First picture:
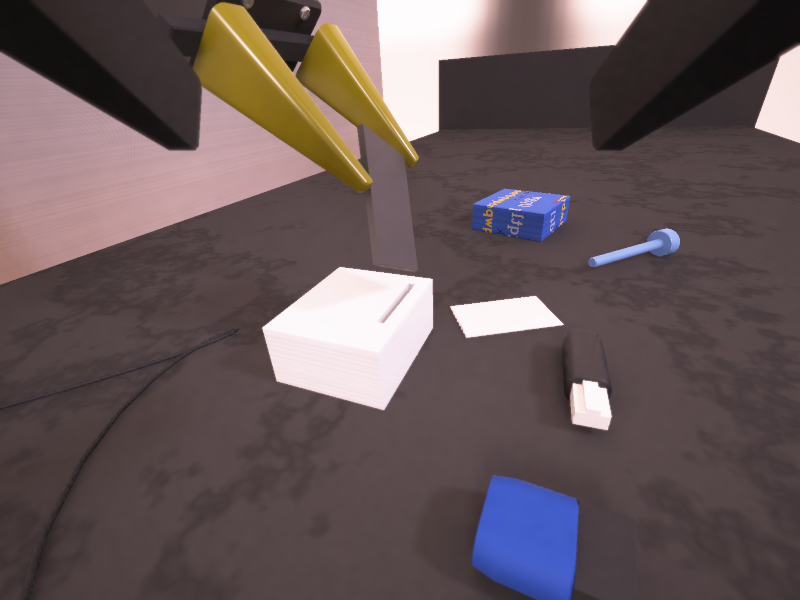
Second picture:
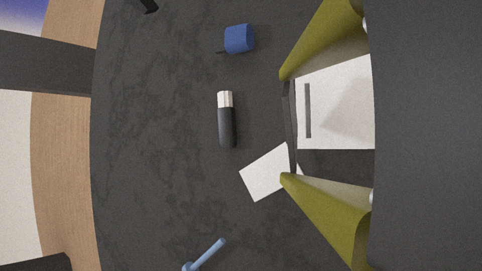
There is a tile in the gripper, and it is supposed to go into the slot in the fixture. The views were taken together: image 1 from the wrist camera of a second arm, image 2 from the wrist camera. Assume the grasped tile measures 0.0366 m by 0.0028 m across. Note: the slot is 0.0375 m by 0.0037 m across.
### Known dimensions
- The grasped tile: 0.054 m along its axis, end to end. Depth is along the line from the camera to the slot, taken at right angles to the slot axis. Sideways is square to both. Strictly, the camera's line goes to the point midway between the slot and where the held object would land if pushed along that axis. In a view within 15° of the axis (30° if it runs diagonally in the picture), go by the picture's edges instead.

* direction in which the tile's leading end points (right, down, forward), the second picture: [0.21, -0.45, 0.87]

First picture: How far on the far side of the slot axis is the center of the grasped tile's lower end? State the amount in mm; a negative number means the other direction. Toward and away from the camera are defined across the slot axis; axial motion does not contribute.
-6.9

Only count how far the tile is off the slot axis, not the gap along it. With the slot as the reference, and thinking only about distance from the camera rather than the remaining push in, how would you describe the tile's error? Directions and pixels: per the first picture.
Closer to the camera than the target
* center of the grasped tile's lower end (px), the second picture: [292, 98]
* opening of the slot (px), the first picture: [397, 300]
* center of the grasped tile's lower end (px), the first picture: [397, 268]
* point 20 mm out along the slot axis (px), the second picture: [298, 106]

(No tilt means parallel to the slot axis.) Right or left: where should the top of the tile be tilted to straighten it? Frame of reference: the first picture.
right

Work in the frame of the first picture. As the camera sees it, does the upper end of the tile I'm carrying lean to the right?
No
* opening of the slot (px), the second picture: [307, 110]
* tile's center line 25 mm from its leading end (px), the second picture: [291, 113]
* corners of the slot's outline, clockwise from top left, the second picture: [304, 83], [309, 82], [311, 138], [305, 138]
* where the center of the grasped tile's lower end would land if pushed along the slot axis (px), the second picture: [302, 102]

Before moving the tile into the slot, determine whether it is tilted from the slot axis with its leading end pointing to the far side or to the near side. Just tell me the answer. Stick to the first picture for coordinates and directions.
near side
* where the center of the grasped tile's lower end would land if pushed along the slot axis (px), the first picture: [400, 308]
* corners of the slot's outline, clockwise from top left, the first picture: [408, 282], [415, 283], [383, 322], [375, 321]

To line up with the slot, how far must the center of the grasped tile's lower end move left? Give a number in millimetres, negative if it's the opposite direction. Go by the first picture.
1.2

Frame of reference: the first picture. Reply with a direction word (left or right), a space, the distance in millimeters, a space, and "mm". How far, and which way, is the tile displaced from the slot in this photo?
right 1.2 mm
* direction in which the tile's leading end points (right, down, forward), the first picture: [0.12, 0.99, -0.05]
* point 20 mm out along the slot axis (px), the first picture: [394, 260]
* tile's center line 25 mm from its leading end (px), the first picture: [390, 209]

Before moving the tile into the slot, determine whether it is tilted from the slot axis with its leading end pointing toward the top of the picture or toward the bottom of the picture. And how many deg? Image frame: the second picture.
18.1 degrees up

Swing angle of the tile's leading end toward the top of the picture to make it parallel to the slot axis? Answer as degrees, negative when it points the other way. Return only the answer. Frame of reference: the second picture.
-18.1
